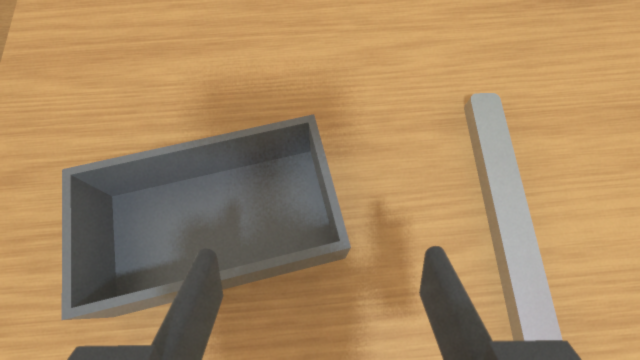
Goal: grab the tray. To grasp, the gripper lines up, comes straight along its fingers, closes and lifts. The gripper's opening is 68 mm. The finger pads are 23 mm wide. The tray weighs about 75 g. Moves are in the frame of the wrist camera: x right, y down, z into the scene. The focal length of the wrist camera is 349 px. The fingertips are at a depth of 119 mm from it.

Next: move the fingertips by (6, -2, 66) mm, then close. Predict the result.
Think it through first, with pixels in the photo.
Open fingertips: (267, 236) and (396, 234)
Their height above the table: 15 mm
Way in: a finger hits the tray at (247, 273).
Answer: A finger hits the tray on the way in.

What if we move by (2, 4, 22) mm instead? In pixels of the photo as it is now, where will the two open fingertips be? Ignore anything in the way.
(241, 269) and (409, 267)

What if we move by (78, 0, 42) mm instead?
(415, 249) and (563, 247)

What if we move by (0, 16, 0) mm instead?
(221, 321) and (420, 319)

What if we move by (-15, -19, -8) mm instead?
(165, 221) and (379, 218)

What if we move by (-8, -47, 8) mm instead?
(204, 138) and (391, 136)

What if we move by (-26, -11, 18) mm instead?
(169, 233) and (341, 231)

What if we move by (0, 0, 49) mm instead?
(251, 245) and (392, 244)

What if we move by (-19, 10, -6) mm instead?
(157, 310) and (368, 307)
